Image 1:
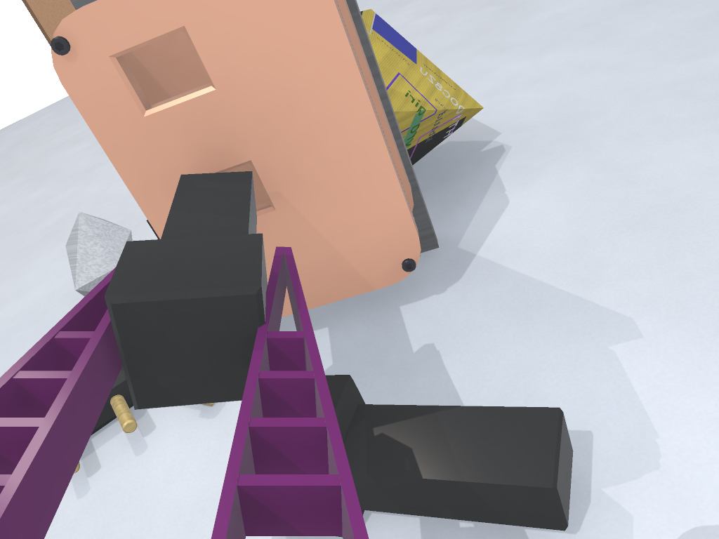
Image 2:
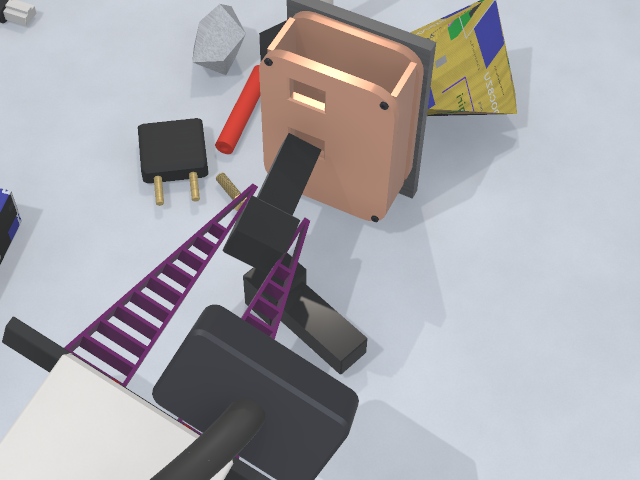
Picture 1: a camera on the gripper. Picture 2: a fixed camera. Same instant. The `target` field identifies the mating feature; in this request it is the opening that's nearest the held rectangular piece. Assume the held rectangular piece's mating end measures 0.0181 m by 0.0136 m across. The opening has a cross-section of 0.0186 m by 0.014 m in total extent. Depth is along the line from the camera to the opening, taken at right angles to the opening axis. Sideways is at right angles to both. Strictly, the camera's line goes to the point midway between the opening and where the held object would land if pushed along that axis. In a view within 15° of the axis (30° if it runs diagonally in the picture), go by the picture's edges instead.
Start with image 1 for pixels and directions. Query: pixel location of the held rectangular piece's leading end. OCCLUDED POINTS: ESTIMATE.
(220, 195)
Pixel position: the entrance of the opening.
(229, 197)
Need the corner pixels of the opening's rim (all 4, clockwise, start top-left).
(187, 186), (249, 164), (271, 208), (211, 228)
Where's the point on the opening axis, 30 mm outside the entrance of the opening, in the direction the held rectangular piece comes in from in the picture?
(207, 256)
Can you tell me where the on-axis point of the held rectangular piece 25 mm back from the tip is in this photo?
(212, 241)
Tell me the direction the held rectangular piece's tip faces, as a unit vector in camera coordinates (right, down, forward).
[-0.12, -0.52, 0.84]
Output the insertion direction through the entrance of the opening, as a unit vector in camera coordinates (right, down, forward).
[0.00, -0.56, 0.83]
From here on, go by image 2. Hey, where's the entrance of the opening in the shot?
(306, 144)
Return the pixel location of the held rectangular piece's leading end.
(301, 147)
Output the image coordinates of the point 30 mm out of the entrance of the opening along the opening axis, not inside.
(278, 187)
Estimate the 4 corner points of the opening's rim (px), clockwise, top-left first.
(289, 128), (323, 141), (322, 159), (289, 146)
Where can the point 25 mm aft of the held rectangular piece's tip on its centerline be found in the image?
(283, 185)
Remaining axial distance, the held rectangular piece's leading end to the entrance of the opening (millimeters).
5.5 mm
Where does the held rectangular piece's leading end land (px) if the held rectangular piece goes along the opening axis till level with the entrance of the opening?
(306, 139)
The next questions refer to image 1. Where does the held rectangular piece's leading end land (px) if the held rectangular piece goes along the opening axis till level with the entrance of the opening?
(224, 186)
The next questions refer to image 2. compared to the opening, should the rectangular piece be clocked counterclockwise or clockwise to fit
counterclockwise
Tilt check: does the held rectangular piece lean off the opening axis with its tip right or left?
left
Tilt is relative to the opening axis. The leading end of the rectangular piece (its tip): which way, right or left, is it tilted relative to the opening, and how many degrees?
Left, 7°
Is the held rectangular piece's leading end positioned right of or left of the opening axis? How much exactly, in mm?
1.2 mm left
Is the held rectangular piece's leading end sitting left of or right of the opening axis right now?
left
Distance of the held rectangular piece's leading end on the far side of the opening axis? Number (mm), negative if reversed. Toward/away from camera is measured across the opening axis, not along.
-3.2
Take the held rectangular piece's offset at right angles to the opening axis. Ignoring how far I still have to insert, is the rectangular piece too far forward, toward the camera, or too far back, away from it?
It's too far forward.
